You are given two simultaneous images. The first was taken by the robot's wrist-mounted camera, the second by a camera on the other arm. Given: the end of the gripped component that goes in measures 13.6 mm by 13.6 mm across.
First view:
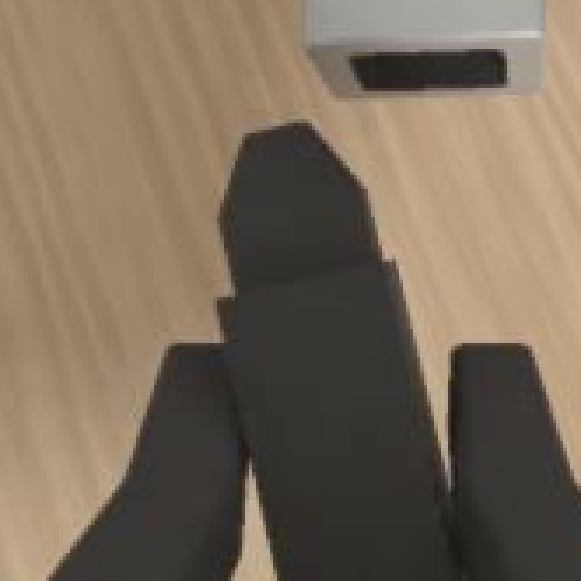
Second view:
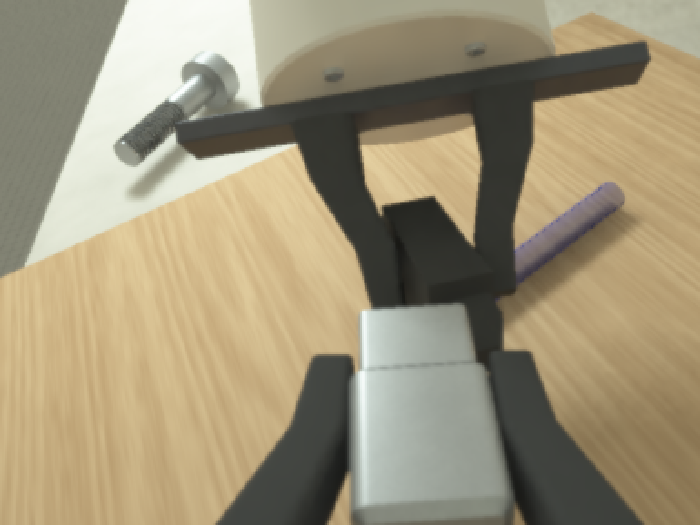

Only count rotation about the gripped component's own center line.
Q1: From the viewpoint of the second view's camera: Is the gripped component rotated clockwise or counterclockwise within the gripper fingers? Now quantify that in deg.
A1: 5 deg clockwise
